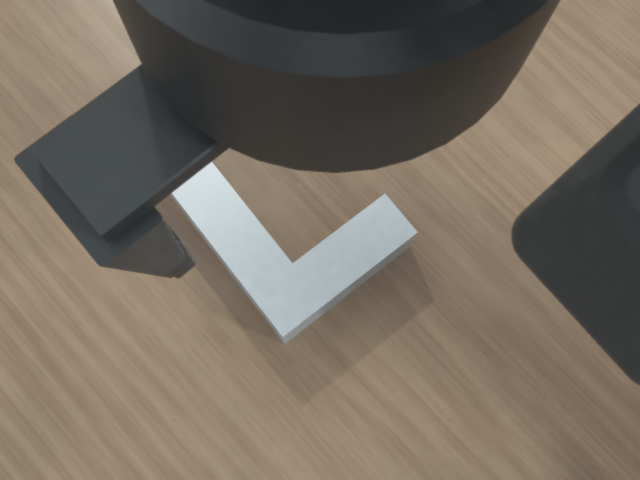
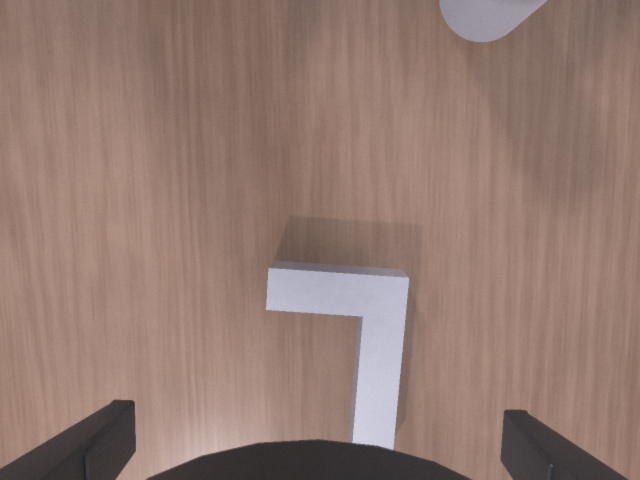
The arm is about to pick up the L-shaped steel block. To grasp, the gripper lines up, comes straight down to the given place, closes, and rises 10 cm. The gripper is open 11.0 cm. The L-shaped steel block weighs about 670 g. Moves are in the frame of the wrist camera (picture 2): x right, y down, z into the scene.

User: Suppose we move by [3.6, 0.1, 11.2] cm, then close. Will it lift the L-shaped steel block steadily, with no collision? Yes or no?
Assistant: Yes

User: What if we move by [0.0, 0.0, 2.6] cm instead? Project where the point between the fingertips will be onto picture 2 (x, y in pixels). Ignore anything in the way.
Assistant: [318, 400]

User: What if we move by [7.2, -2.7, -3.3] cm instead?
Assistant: [637, 373]

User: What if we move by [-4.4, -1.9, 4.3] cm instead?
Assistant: [208, 336]

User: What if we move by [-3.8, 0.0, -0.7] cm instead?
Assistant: [186, 440]
